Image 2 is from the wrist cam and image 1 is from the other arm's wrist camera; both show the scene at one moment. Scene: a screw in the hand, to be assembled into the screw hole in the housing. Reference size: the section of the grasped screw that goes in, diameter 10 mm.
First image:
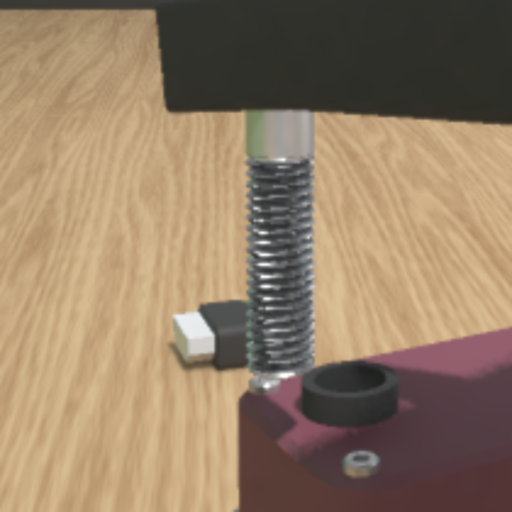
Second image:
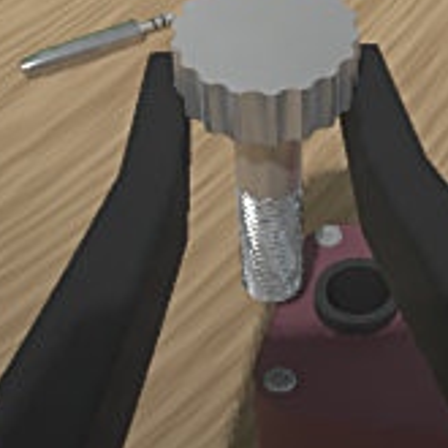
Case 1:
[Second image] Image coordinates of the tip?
[272, 281]

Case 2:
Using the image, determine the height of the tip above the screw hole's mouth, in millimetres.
6

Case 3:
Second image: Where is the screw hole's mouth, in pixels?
[358, 289]

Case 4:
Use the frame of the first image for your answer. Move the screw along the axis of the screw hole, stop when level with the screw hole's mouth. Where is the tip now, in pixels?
[281, 407]

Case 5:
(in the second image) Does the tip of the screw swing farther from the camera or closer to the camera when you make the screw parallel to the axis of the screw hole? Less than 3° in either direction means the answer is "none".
none

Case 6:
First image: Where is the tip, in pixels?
[281, 367]

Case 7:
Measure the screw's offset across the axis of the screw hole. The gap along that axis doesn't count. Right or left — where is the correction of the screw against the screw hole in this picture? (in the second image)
Right

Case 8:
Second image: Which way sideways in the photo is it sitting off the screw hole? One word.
left

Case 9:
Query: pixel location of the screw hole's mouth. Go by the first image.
[350, 378]

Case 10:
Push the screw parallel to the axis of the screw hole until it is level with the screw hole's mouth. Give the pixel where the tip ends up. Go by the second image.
[272, 297]

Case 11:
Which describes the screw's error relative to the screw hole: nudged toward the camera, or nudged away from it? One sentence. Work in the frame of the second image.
It's nudged toward the camera.

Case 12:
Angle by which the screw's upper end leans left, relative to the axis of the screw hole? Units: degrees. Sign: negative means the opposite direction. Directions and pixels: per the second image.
0

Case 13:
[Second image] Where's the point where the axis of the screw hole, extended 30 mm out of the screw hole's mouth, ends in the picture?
[366, 197]

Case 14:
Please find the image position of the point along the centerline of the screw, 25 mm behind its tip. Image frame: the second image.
[269, 202]

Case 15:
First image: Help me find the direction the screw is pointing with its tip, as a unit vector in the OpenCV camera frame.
[-0.03, 0.99, 0.15]

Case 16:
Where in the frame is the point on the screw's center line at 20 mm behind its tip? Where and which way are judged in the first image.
[280, 234]

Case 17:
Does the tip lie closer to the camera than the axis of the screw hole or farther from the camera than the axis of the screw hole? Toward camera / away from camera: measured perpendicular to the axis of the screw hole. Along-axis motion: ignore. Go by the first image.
closer

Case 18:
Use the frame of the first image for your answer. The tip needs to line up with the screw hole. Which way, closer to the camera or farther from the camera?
farther
